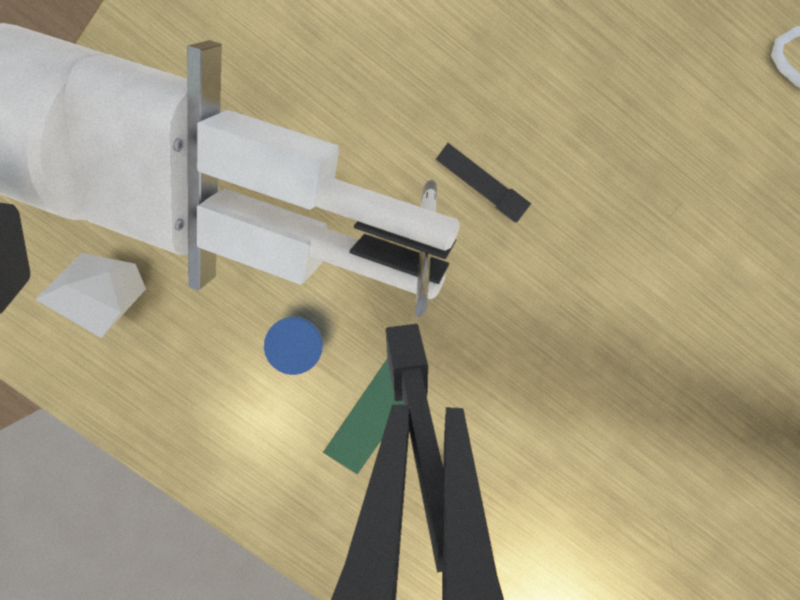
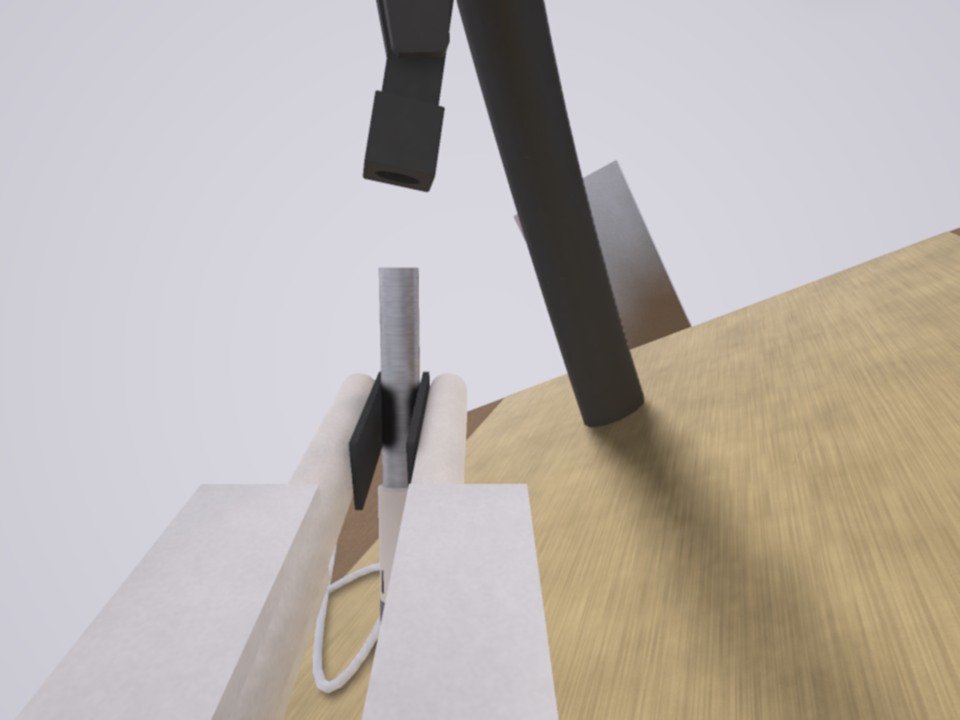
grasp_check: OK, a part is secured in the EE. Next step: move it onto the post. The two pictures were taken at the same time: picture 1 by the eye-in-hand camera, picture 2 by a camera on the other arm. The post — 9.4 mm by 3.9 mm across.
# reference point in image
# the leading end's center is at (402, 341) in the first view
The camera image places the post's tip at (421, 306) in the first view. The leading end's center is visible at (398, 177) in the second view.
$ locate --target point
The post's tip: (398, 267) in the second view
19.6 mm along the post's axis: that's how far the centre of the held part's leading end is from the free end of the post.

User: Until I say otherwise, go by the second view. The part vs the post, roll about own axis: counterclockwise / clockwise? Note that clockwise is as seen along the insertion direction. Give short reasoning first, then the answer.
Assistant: Across its leading end, its midline runs from (362, 170) to (432, 185)
Matched to the post, that would run from (363, 173) to (432, 182)
So it's rolled about 13° counterclockwise
Final answer: counterclockwise

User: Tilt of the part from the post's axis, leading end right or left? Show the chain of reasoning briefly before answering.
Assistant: Leading end at (398, 177)
20 mm back along its center line: (410, 94)
If it were straight, that would be at (396, 82)
The difference has a component of 14.2 px right
At about 4.55 px/mm, that's 14.2 / 4.55 = 3.1 mm
Its tail end leans asin(3.1 / 20) = 9° that way, so its leading end points left
Final answer: left

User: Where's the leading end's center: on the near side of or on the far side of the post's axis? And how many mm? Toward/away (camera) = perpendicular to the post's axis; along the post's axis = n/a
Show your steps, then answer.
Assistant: The second view: leading end at (398, 177), post at (398, 267)
The first view: leading end at (402, 341), post at (421, 306)
Let g be the gap along the axis, d the offset away from the second view's camera, and s the offset to the right in the second view
s ≈ 0.2 mm
In the second view it looks 19.7 mm out along the axis: 1.0 g - 0.03 d = 19.7
In the first view it looks -5.0 mm across the axis (right is positive): 1.0 d - 0.02 s = -5.0
Solving: g = 19.6 mm, d = -5.0 mm
Final answer: 5.0 mm to the near side

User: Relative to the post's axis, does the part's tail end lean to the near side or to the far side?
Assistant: far side
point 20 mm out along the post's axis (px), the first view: (418, 343)
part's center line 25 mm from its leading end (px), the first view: (416, 408)
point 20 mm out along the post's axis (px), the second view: (397, 179)
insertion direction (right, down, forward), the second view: [0.00, 0.99, 0.12]
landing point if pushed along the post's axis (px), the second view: (399, 267)
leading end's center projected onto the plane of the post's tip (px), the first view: (406, 305)
